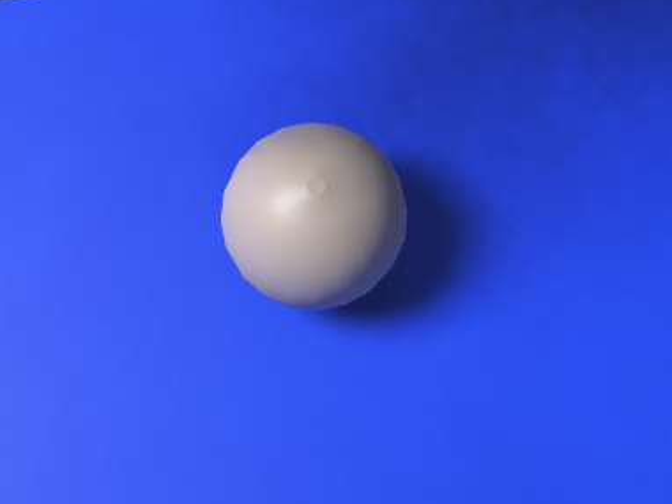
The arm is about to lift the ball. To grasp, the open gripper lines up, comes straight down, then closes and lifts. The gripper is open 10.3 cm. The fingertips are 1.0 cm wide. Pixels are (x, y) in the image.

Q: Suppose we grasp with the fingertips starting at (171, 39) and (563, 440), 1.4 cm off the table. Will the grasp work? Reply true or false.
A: true
